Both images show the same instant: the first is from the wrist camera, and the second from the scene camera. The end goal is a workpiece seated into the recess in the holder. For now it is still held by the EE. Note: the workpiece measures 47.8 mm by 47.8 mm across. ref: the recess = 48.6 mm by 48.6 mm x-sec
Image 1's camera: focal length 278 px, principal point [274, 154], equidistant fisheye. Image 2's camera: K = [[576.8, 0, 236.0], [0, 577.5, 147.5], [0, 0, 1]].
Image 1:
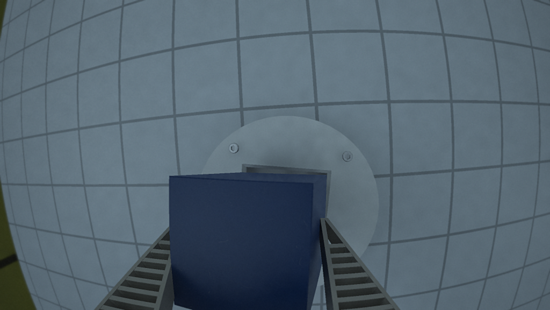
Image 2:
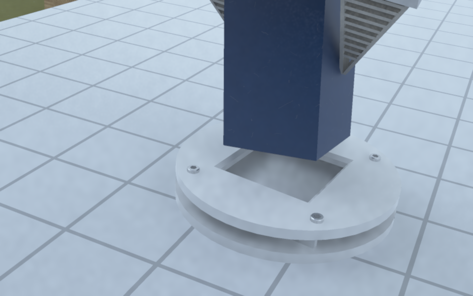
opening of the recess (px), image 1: [283, 210]
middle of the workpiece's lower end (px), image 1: [281, 216]
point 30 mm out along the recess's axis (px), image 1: [279, 228]
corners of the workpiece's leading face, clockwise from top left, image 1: [242, 172], [326, 175], [322, 260], [240, 253]
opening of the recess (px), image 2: [285, 163]
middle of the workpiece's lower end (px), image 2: [288, 140]
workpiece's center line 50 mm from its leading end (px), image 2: [292, 39]
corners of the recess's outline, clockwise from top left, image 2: [219, 166], [267, 133], [348, 160], [307, 199]
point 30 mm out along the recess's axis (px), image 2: [292, 109]
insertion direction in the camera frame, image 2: [-0.07, 0.88, 0.46]
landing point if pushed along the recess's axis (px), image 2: [285, 163]
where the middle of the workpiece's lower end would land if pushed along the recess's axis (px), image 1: [283, 210]

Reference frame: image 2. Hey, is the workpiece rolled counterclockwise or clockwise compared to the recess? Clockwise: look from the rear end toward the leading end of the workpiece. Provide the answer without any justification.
counterclockwise

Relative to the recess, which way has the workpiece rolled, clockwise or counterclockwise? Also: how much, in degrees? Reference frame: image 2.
counterclockwise, 3°

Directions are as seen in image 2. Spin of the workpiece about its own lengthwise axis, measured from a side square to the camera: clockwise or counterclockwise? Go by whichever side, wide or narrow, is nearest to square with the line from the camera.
clockwise

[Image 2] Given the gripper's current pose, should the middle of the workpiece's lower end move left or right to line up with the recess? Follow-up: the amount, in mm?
0 mm

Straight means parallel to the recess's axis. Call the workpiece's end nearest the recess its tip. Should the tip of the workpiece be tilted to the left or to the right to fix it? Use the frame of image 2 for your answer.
The tip should be tilted to the left.

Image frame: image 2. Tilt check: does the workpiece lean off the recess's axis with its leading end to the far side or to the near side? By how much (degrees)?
near side, 10°

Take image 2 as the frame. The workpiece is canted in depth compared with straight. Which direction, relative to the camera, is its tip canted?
Toward the camera

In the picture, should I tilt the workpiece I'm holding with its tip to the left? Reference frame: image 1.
Yes

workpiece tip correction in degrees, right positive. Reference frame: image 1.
-10
